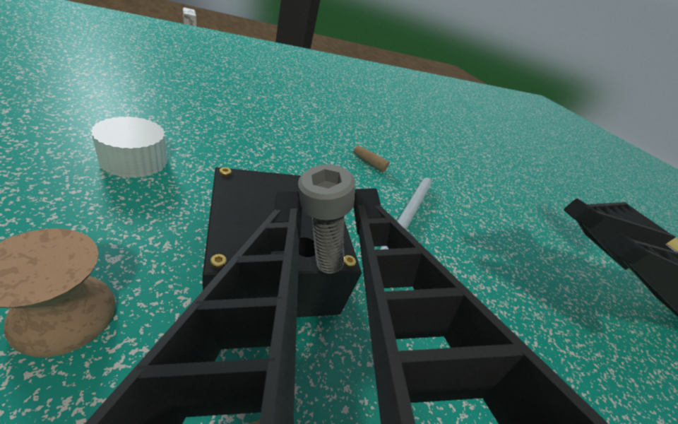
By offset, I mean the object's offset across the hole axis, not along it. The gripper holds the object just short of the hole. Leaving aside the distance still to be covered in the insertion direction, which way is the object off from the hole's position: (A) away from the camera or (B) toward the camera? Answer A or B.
B
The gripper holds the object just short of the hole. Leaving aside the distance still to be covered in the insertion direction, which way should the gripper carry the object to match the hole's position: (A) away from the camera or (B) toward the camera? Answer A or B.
A
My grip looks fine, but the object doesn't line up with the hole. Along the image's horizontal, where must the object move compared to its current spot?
To the left of it.
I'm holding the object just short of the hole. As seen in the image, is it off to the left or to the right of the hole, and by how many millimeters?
To the right, 13 mm
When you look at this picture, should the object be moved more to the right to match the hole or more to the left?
left
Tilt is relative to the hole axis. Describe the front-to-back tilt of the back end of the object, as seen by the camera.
Leaning toward the camera
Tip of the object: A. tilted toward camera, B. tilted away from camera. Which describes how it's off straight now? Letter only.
B
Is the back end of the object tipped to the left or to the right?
left
